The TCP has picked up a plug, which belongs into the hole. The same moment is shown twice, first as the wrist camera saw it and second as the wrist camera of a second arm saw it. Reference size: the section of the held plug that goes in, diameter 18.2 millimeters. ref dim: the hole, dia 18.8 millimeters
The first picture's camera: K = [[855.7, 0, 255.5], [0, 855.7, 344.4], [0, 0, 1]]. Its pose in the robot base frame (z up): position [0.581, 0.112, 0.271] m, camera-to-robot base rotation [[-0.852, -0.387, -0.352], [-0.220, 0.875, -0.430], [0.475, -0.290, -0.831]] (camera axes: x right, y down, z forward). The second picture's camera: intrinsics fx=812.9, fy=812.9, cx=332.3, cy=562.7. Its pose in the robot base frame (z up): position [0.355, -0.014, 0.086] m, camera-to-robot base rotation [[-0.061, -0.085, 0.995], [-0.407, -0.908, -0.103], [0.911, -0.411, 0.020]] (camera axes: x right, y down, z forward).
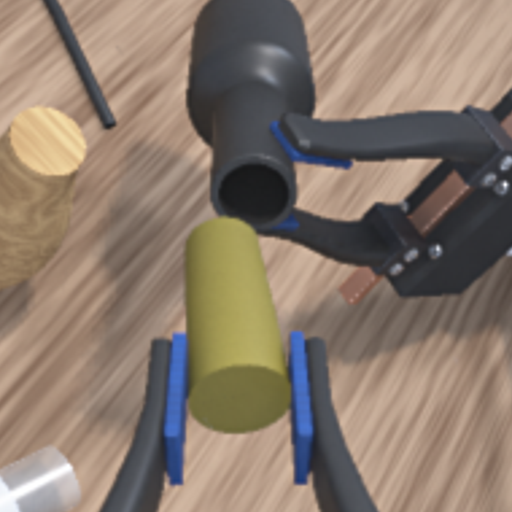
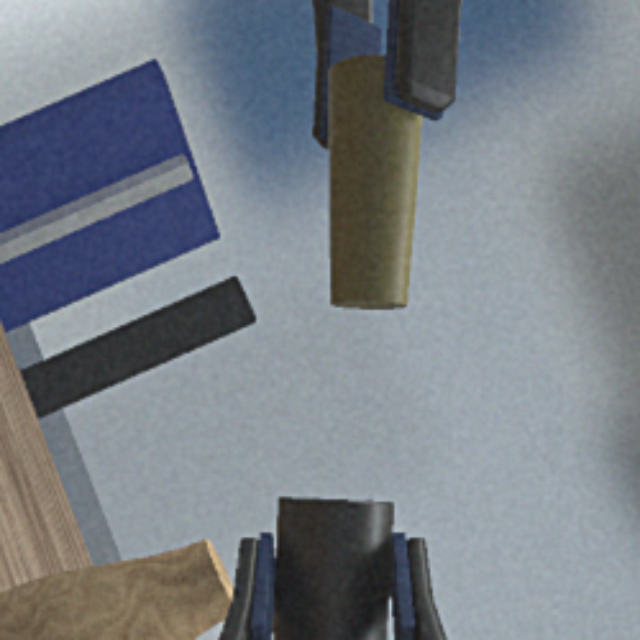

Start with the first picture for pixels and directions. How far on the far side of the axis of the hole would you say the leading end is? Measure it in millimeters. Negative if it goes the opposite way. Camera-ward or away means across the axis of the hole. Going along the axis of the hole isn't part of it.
-11
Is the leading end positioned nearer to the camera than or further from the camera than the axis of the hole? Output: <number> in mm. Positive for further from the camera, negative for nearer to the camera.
-11
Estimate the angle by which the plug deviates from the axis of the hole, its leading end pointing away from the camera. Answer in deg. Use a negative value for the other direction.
-4.8
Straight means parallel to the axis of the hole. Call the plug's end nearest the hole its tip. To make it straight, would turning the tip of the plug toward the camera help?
No
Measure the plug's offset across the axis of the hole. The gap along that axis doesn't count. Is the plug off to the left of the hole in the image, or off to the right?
It's off to the left.
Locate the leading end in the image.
(222, 247)
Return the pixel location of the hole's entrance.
(253, 195)
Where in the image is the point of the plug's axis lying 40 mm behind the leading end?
(238, 383)
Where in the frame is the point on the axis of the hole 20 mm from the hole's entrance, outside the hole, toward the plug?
(255, 237)
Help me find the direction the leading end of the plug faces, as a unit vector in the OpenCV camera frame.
[-0.11, -0.71, 0.70]
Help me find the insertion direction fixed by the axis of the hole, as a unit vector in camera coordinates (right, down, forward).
[-0.02, -0.65, 0.76]
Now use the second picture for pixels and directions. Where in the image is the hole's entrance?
(336, 499)
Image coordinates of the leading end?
(368, 305)
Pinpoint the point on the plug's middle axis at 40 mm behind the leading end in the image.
(376, 97)
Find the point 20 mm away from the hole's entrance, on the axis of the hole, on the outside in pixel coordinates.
(341, 398)
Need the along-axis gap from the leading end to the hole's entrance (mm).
41 mm
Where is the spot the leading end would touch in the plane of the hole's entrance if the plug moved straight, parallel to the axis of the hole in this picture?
(358, 500)
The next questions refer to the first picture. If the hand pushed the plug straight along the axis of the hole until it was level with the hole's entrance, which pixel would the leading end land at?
(224, 156)
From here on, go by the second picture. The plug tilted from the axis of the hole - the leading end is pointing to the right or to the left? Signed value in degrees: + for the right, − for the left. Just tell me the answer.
0.9
